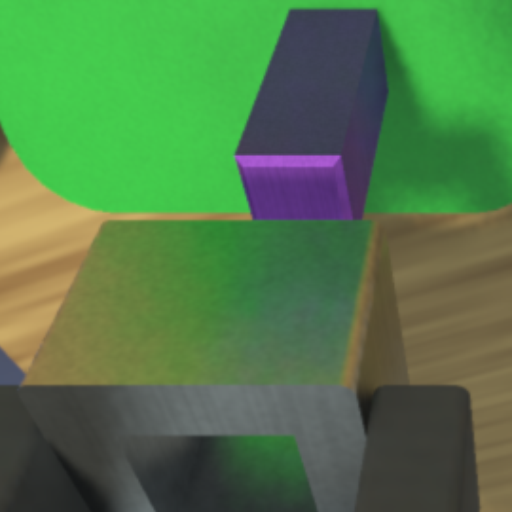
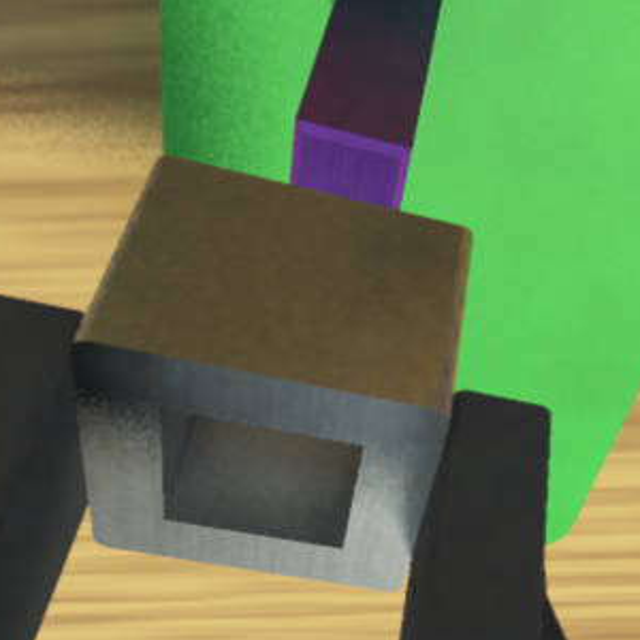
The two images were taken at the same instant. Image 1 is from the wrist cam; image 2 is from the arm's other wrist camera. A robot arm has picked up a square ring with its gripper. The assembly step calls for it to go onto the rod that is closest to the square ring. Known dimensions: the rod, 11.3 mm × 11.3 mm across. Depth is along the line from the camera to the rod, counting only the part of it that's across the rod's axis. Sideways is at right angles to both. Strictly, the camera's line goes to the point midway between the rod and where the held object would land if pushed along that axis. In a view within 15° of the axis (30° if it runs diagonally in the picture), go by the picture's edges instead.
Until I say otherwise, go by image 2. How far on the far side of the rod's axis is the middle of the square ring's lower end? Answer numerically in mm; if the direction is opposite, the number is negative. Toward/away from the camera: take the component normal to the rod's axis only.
-1
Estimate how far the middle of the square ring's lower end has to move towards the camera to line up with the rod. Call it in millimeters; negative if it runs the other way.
-1
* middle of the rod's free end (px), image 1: [296, 205]
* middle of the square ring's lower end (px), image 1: [272, 326]
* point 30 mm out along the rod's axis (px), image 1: [240, 403]
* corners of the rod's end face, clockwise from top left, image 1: [242, 166], [333, 166], [347, 241], [263, 241]
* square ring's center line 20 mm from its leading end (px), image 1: [229, 485]
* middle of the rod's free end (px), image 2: [346, 185]
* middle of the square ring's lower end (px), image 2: [308, 300]
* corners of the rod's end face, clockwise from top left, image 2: [301, 133], [400, 158], [387, 232], [294, 210]
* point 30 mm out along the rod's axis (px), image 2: [287, 407]
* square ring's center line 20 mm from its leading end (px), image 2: [260, 478]
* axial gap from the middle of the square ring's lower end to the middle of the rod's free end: 18 mm
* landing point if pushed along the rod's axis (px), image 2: [342, 174]
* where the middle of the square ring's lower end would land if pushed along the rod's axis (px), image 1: [303, 214]
